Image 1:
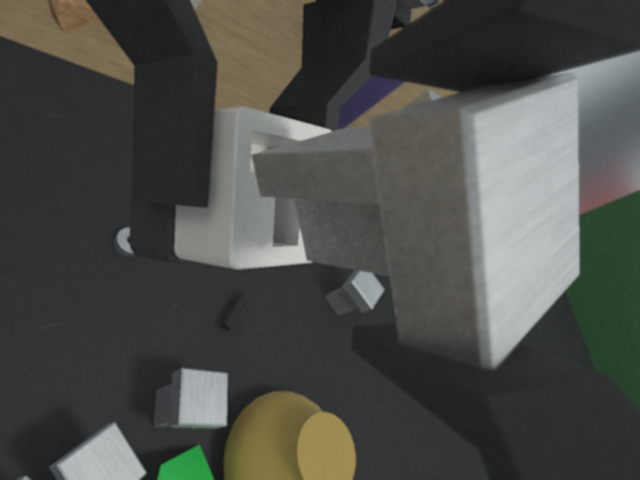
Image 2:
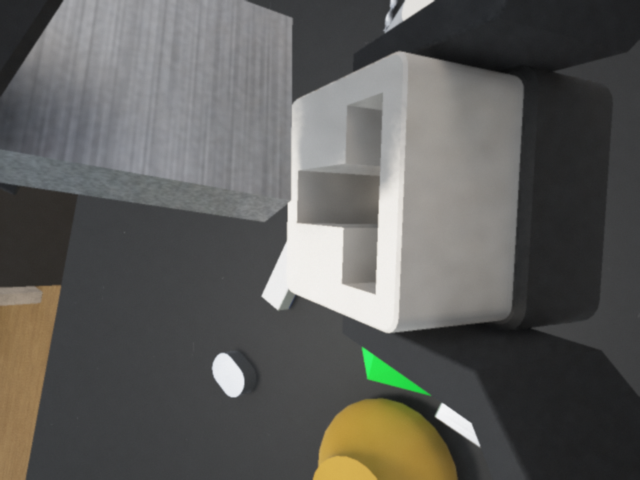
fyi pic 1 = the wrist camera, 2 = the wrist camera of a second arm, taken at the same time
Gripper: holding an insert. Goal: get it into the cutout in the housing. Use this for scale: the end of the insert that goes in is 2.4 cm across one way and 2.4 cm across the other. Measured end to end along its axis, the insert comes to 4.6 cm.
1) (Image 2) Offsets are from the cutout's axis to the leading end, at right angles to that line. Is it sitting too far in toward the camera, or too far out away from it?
Too far out away from it

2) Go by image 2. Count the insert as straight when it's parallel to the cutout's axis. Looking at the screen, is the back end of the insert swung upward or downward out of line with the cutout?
upward

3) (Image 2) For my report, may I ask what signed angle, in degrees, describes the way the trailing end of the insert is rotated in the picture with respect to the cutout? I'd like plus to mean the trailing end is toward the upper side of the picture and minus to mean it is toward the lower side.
+7.3°

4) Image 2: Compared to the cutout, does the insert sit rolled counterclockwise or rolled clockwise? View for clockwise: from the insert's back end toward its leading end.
counterclockwise
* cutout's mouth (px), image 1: [288, 193]
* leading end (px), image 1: [309, 199]
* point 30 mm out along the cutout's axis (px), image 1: [405, 197]
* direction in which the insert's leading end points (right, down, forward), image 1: [-0.70, -0.10, 0.71]
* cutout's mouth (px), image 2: [331, 196]
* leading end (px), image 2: [255, 147]
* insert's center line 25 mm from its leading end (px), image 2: [47, 101]
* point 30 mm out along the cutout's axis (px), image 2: [107, 186]
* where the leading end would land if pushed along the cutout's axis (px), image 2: [328, 154]
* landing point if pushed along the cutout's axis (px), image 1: [269, 197]

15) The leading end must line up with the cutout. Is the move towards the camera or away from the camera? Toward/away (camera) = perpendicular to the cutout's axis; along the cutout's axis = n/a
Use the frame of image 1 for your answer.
away

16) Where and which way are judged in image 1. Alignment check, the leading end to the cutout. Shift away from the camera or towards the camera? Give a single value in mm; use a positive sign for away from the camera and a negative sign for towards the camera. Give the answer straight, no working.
6.2
